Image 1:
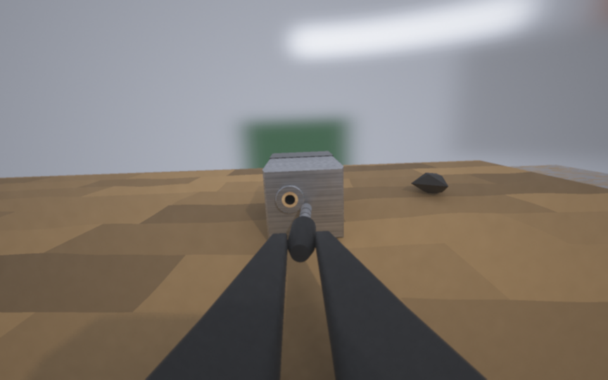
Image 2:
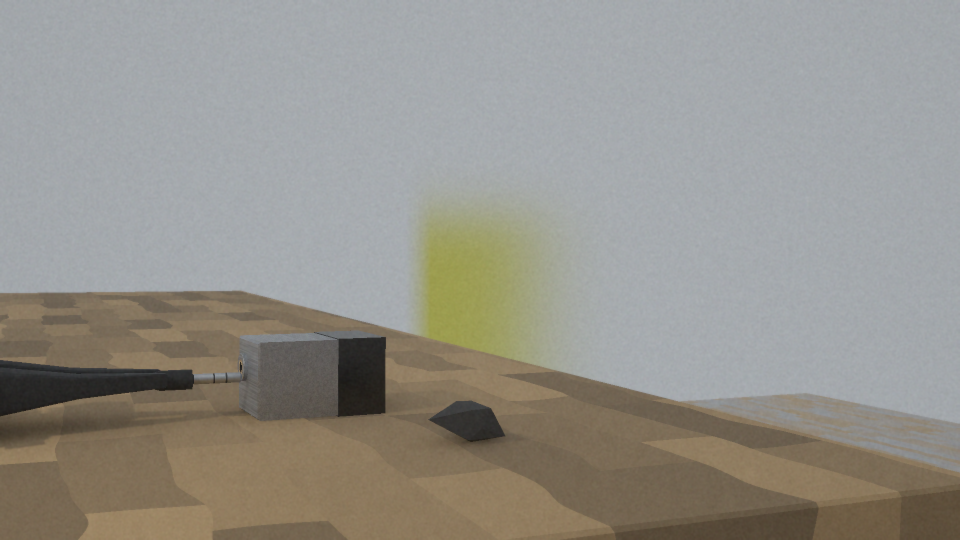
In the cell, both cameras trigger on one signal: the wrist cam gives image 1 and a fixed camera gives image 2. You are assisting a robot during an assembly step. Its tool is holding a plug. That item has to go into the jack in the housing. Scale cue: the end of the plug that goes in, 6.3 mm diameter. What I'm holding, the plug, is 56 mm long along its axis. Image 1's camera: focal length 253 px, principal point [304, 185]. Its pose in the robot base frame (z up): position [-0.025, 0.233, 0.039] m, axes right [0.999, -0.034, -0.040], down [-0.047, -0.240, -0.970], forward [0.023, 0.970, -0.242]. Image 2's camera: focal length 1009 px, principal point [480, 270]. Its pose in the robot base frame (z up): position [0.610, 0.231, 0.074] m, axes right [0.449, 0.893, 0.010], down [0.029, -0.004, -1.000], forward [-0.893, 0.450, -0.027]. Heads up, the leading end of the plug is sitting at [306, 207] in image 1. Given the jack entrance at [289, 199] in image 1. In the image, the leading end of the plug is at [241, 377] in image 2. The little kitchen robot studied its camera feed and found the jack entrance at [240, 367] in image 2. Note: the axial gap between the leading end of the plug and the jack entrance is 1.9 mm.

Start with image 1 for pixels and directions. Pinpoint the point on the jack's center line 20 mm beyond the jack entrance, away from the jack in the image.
[289, 210]
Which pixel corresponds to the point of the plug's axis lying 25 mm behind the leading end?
[304, 223]
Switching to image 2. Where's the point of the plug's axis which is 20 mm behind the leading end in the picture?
[208, 378]
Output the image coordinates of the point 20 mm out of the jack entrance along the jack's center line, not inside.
[208, 368]
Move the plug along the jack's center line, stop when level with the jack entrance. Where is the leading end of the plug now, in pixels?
[244, 377]
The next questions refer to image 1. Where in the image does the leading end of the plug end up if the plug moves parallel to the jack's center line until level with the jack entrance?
[306, 206]
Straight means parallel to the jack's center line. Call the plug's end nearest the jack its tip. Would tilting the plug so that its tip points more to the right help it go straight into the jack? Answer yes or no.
no
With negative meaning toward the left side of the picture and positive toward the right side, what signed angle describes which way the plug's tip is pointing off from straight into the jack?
+5°
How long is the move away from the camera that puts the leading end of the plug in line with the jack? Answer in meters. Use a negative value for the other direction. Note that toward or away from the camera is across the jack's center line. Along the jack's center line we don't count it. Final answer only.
-0.0049
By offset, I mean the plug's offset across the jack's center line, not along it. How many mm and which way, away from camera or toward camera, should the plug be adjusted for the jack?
4.9 mm toward the camera.
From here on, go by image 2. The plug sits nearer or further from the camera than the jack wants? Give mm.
Nearer, 9.3 mm.
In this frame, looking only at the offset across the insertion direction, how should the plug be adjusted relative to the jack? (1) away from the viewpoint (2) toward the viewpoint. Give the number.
1
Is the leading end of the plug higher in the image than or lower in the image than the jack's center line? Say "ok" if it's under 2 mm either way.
Lower
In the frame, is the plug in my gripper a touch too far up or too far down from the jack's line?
down
